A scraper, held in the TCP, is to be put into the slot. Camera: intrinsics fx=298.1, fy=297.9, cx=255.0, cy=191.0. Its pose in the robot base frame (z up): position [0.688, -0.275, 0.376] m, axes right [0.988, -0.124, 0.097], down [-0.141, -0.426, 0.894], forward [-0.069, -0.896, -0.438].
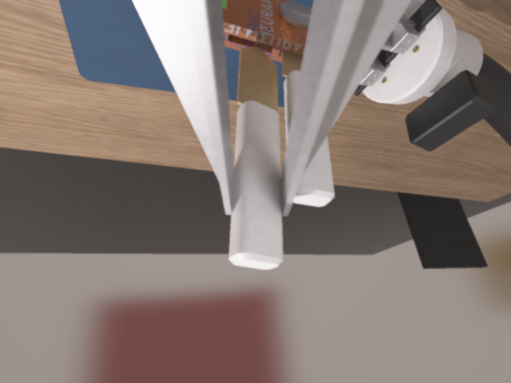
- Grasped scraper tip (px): (259, 49)
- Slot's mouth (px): (250, 44)
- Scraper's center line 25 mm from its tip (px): (258, 78)
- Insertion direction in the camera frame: [0.02, -0.88, 0.47]
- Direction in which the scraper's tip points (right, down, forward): [0.02, -0.88, 0.47]
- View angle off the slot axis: 36°
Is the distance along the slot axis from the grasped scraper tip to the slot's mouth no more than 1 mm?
No
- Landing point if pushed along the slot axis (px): (259, 45)
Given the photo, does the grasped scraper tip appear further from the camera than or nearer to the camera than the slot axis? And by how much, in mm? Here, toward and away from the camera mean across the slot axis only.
Further, 0.9 mm
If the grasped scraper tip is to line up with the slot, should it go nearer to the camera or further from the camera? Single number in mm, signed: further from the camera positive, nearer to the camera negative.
-0.9
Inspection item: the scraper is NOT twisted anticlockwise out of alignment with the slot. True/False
True
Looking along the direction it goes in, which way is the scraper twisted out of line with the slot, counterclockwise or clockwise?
It's twisted 13° clockwise out of line.
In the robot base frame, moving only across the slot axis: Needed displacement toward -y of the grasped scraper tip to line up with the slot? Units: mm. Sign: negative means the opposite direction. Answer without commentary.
-1.7
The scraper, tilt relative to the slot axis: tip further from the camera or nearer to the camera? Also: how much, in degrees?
0°
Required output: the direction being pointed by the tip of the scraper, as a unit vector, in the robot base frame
[0.11, -0.04, -0.99]
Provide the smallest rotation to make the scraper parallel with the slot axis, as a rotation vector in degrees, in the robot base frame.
[0, 0, 0]
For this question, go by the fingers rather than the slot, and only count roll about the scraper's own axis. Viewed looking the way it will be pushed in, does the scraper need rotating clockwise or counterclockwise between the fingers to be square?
counterclockwise
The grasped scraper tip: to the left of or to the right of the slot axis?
Right
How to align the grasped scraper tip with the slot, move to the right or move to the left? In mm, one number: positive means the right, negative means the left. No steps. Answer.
-5.3
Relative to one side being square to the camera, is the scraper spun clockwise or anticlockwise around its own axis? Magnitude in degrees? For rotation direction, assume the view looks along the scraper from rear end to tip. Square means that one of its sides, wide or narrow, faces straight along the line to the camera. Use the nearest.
Clockwise, 30°
